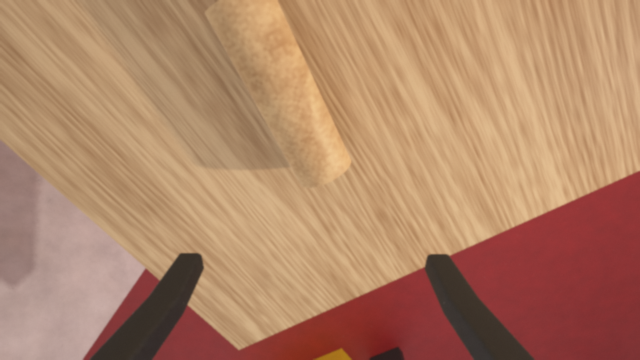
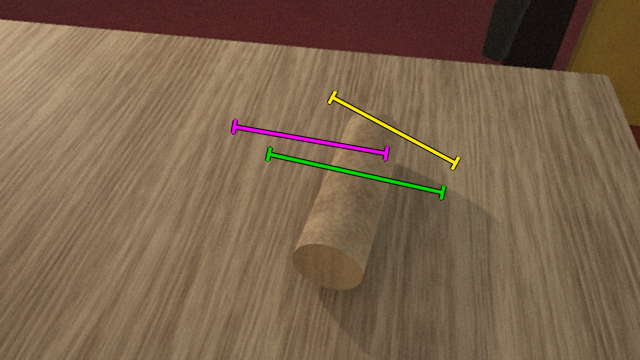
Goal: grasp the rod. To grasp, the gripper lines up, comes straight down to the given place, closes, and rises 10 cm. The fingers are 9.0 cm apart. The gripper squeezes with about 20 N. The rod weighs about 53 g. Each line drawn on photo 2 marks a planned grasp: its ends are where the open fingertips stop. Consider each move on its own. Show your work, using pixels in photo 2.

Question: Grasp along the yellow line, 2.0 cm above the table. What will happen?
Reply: Open fingertips: (332, 97) and (455, 163)
Way in: clear.
The fingers overlap it by 1.2 cm from their tips.
They meet a corner or a slope.
That's too steep for friction to hold.
Answer: It slips out as the fingers close.

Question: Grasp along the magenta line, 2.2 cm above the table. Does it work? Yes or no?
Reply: Open fingertips: (234, 126) and (386, 153)
Way in: a finger hits the rod at (388, 140).
Answer: No
